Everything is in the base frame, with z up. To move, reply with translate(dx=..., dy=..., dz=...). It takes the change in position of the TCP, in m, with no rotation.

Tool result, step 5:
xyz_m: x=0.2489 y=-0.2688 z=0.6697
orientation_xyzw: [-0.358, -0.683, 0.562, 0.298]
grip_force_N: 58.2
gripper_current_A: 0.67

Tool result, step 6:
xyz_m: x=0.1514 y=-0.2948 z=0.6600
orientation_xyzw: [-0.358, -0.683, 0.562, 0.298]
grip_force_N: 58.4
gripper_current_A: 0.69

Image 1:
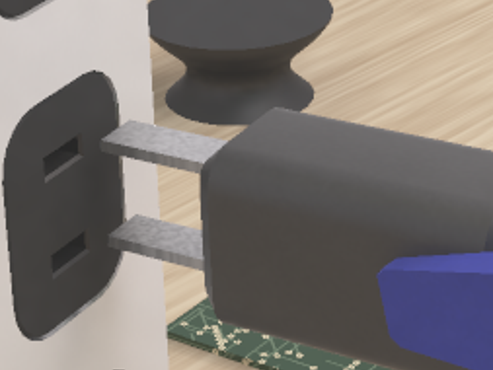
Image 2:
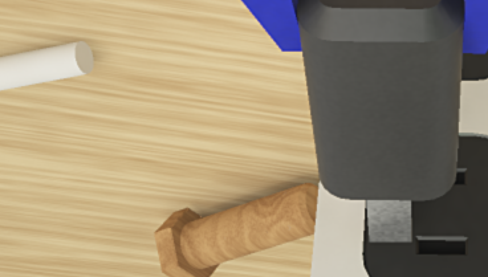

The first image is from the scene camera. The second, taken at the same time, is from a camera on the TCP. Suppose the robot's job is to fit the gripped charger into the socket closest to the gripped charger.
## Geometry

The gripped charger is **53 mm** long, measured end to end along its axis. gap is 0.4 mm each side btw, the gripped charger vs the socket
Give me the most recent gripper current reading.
0.69 A
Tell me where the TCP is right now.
x=0.1514 y=-0.2948 z=0.6600
